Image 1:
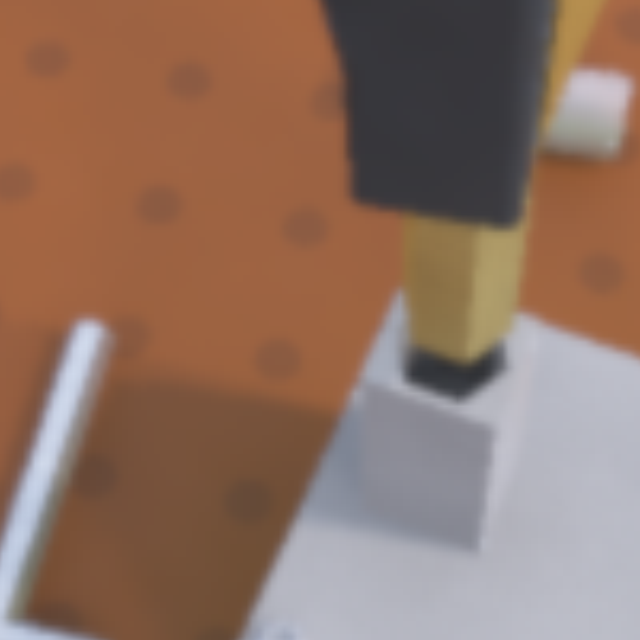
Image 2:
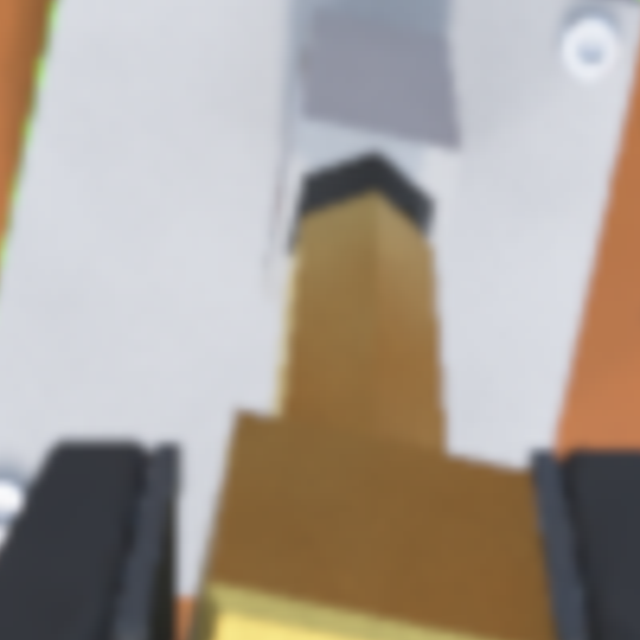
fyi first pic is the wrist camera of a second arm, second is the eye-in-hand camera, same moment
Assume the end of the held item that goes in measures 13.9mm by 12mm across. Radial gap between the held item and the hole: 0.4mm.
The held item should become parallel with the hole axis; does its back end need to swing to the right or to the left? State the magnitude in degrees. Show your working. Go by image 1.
Tip at (457, 309)
10 mm back along its center line: (460, 269)
If it were straight, that would be at (460, 269)
The difference has a component of 0.2 px to the left
At about 8.97 px/mm, that's 0.2 / 8.97 = 0.0 mm
Its back end leans asin(0.0 / 10) = 0° that way
Answer: 0°
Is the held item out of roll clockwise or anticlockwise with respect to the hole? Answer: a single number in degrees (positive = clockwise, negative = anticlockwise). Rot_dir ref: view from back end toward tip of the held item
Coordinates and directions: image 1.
0
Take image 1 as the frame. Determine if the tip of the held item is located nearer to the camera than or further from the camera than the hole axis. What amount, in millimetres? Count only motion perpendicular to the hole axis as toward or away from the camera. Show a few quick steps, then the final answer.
Image 1: tip at (457, 309), hole at (451, 349)
Image 2: tip at (359, 270), hole at (361, 226)
Let g be the gap along the axis, d the offset away from image 1's camera, and s the offset to the right in image 1
s ≈ 0.3 mm
In image 1 it looks 4.6 mm out along the axis: 0.44 g + 0.9 d = 4.6
In image 2 it looks -0.1 mm across the axis (right is positive): 0.99 d + 0.11 s = -0.1
Solving: g = 10.7 mm, d = -0.1 mm
Answer: 0.1 mm nearer
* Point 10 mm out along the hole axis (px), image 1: (454, 311)
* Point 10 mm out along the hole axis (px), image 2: (360, 264)
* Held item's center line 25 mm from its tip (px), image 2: (357, 383)
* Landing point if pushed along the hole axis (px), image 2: (360, 229)
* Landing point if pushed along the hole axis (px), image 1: (453, 350)
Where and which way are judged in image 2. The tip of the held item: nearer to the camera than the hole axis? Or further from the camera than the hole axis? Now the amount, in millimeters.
0.3 mm further
